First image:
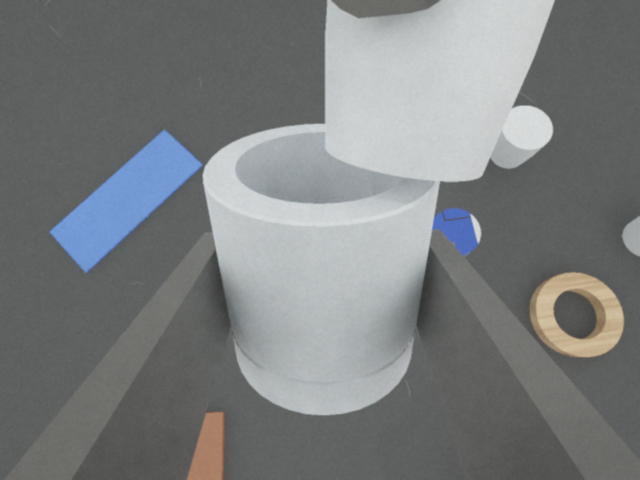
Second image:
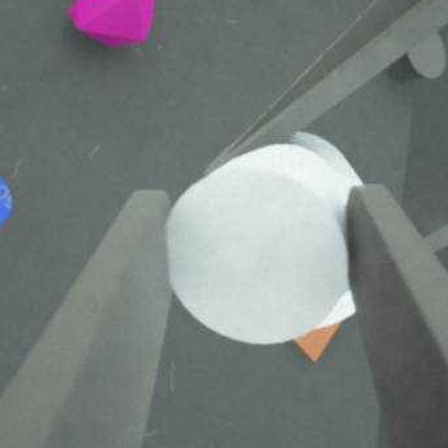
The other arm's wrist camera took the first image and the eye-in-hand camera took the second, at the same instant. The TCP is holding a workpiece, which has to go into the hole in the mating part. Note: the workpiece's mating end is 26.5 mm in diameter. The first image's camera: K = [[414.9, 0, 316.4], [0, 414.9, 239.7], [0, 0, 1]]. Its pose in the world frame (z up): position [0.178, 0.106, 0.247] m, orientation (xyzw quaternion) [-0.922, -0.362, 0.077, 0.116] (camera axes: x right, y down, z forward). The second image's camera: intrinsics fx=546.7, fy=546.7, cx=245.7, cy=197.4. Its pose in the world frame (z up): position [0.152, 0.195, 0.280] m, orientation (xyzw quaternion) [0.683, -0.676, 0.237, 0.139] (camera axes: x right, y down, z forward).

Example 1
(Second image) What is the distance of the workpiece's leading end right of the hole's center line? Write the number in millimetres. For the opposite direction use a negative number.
-1.2
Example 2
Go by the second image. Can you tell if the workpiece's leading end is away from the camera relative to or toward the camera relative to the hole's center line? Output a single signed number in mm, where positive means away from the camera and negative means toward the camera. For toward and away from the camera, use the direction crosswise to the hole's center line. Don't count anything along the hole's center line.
-12.8
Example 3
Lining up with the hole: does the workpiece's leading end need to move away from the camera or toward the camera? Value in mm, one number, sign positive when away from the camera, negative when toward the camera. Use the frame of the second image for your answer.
12.8
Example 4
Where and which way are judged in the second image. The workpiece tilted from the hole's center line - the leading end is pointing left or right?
Right
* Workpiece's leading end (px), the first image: (402, 157)
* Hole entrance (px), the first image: (321, 161)
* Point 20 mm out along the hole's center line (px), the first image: (319, 21)
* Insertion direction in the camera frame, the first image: [0.02, 0.83, 0.56]
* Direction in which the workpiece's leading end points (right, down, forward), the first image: [-0.12, 0.90, 0.41]
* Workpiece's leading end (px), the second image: (284, 200)
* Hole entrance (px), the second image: (301, 252)
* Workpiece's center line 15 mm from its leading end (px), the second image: (270, 226)
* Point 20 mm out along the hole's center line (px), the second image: (310, 297)
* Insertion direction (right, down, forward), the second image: [0.01, -0.29, 0.96]
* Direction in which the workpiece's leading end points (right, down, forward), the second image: [0.23, -0.29, 0.93]
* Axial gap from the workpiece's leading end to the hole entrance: 2.6 mm
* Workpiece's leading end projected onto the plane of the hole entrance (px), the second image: (284, 196)
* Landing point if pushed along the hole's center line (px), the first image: (400, 173)
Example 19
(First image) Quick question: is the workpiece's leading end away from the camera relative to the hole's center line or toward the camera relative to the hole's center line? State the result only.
Toward
